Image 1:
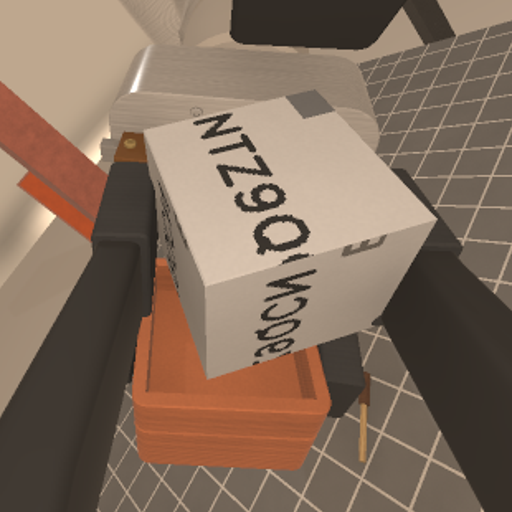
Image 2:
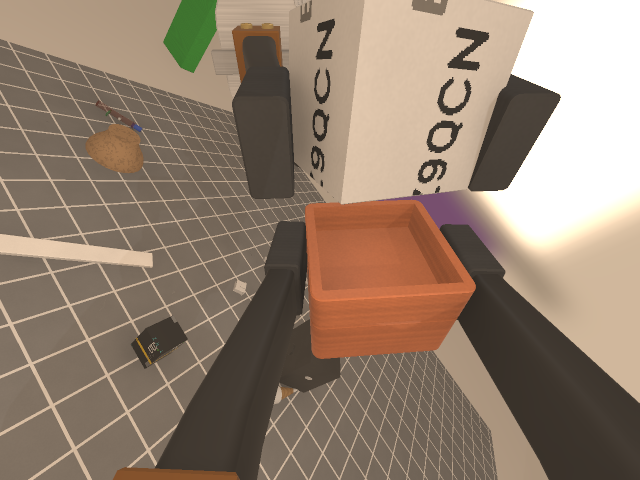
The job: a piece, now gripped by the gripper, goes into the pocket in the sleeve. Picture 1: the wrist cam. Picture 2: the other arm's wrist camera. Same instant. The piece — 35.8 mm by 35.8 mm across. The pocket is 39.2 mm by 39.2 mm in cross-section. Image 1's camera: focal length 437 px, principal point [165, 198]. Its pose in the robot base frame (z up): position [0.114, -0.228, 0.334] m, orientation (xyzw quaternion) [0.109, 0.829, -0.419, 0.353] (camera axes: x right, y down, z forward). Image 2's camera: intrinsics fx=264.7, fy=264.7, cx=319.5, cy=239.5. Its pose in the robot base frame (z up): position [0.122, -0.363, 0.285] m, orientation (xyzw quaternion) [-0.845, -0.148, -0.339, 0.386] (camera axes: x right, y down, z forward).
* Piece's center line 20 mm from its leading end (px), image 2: [382, 90]
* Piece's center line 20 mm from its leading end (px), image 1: [263, 223]
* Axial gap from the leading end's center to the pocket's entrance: 21.9 mm
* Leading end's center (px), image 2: [369, 172]
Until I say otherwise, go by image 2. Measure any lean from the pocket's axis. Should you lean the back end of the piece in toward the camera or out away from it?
toward
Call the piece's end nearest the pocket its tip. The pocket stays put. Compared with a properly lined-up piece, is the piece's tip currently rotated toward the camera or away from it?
The tip is rotated 10° toward the camera.
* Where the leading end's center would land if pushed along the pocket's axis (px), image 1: [244, 335]
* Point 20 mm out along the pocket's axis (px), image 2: [387, 184]
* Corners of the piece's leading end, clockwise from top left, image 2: [288, 157], [385, 153], [466, 190], [340, 205]
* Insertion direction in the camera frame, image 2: [-0.01, 0.75, 0.66]
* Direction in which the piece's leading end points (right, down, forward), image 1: [0.08, 0.67, 0.73]
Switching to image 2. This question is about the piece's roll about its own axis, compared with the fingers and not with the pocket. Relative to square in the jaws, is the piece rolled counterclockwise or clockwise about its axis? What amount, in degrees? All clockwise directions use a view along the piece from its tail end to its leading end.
18° counterclockwise
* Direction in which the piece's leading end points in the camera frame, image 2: [-0.07, 0.85, 0.53]
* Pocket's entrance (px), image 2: [377, 239]
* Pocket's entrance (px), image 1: [225, 323]
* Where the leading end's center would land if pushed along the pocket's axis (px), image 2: [360, 232]
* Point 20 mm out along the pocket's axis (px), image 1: [232, 272]
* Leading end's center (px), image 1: [255, 279]
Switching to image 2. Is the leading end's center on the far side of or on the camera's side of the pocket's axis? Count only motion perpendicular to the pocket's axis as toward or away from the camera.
Far side
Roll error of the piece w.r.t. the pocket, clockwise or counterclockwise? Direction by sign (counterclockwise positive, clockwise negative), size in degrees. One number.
18
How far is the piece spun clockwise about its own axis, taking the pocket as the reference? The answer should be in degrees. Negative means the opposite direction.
-18
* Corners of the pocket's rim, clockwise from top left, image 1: [156, 265], [287, 269], [316, 399], [145, 391]
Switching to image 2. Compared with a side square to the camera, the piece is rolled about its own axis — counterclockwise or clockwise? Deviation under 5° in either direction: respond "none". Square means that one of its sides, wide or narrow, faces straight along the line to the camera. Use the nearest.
Counterclockwise
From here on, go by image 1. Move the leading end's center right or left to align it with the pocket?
Left
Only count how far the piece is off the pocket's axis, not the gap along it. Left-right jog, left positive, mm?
5.4 mm
